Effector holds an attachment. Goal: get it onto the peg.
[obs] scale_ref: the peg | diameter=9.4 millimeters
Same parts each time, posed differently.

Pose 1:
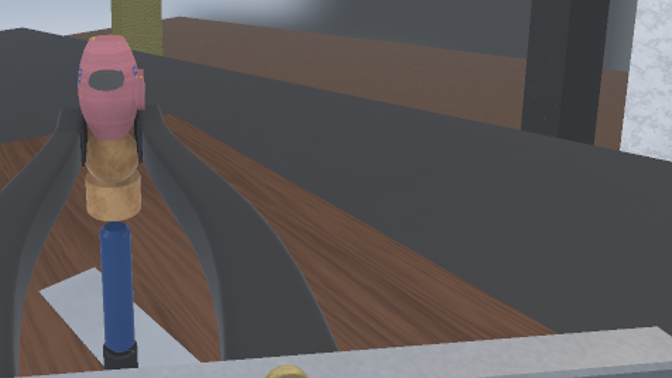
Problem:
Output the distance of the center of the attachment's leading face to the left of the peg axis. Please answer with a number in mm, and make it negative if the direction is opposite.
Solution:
0.0
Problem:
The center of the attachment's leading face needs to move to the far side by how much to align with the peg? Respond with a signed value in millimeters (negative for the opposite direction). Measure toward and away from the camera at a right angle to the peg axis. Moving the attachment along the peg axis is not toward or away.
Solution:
0.0
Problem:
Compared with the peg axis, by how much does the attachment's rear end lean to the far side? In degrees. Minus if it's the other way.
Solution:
0
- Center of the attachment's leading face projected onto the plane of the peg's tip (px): [114, 226]

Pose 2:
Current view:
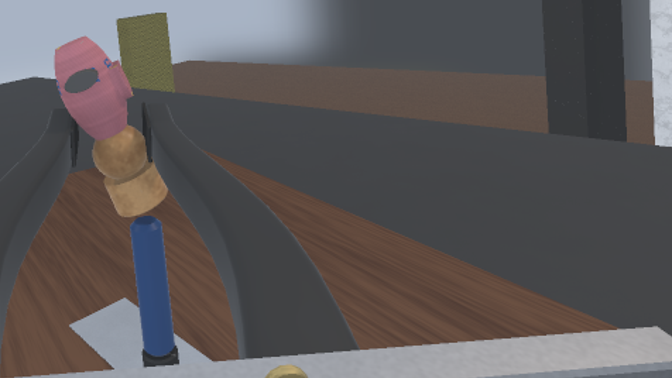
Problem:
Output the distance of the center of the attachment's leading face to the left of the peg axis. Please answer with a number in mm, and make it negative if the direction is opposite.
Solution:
0.0
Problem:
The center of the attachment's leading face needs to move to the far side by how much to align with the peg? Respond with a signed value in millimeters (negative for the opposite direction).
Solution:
-2.3
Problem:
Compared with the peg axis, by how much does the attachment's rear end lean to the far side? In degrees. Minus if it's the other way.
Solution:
-2
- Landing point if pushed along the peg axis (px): [144, 217]

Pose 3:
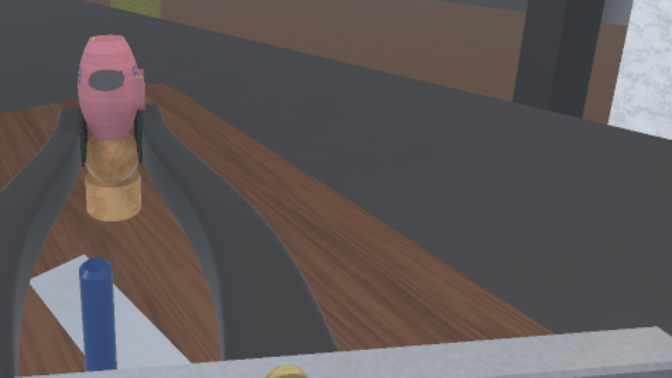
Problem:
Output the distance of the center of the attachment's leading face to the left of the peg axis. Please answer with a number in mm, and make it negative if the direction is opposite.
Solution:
-6.3
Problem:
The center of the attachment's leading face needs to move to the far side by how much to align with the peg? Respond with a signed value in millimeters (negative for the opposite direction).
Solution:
-12.6
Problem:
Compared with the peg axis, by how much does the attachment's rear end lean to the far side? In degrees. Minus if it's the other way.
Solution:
5
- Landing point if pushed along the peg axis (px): [115, 235]

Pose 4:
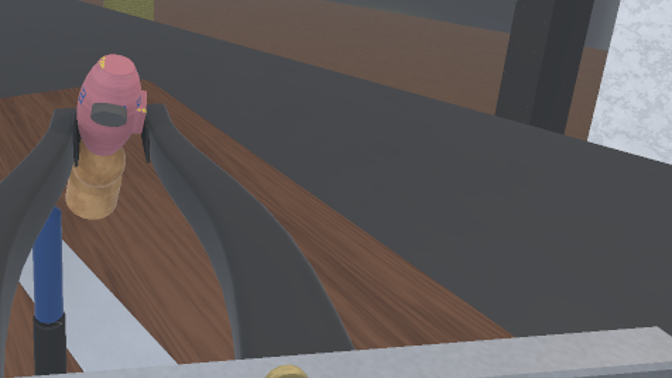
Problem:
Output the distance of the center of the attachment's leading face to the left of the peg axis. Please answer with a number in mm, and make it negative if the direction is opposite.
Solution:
-14.1
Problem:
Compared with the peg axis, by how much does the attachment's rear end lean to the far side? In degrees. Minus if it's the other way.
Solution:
-17
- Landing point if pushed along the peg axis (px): [91, 207]

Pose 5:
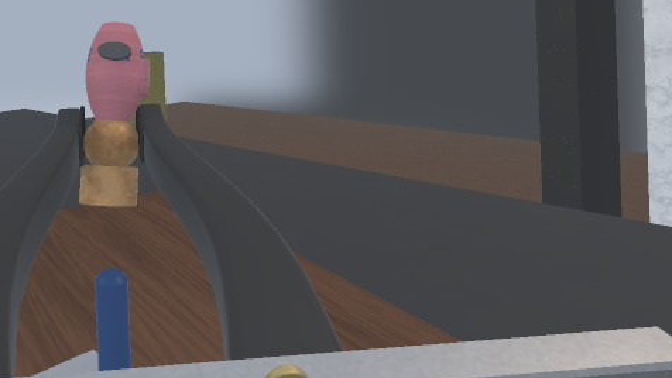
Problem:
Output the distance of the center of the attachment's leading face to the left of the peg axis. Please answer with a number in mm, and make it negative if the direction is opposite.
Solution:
0.0
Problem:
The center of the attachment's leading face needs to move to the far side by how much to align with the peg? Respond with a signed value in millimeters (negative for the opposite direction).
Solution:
-0.1
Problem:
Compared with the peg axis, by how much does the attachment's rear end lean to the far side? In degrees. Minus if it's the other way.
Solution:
14
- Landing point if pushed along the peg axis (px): [110, 273]

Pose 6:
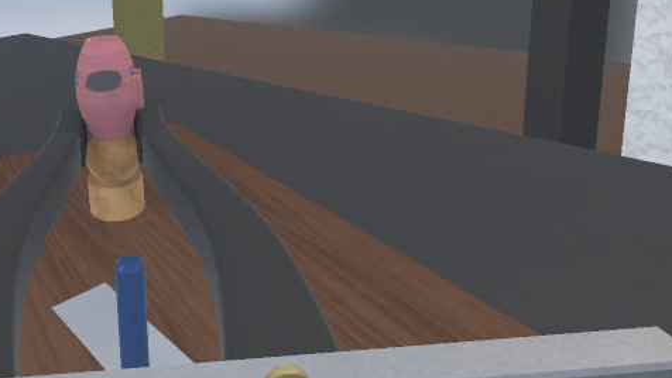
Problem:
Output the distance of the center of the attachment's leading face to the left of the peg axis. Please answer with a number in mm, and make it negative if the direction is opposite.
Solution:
2.5
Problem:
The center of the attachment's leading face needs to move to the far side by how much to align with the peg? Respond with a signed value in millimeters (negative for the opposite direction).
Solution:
5.4
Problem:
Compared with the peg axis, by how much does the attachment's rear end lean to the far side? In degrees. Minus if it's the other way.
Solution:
0
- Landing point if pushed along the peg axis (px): [121, 271]

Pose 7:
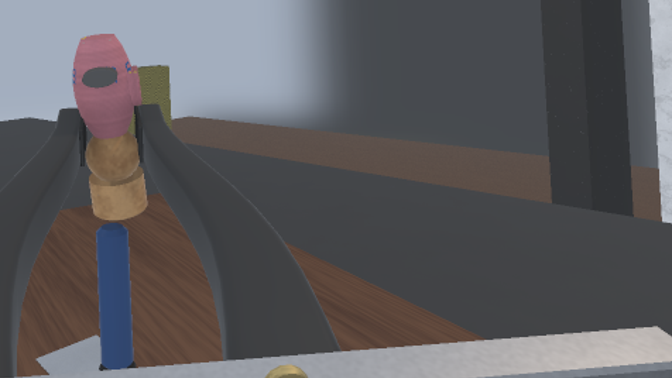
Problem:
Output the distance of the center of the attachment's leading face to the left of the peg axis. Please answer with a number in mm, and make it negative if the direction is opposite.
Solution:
-2.8
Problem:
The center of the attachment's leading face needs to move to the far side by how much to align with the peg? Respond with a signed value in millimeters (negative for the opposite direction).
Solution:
-2.6
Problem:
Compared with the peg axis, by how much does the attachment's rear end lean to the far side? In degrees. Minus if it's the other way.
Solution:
-8
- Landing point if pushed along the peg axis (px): [121, 223]
